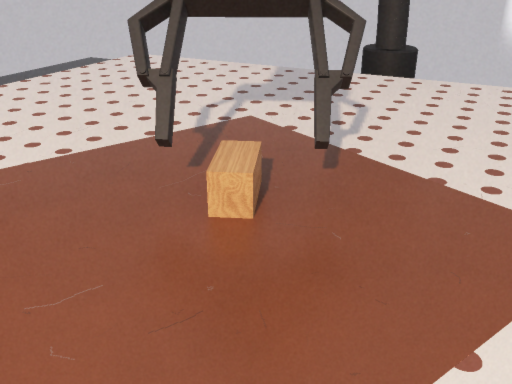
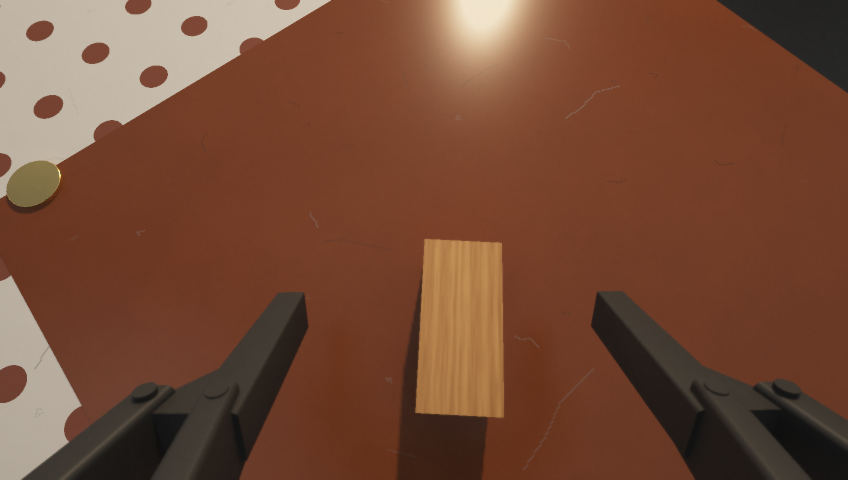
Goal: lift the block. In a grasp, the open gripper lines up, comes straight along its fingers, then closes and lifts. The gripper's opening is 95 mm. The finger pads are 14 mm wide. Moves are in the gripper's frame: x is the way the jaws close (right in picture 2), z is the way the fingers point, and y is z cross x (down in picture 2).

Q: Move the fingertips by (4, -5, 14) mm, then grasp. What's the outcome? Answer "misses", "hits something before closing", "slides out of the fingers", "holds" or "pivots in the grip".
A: holds
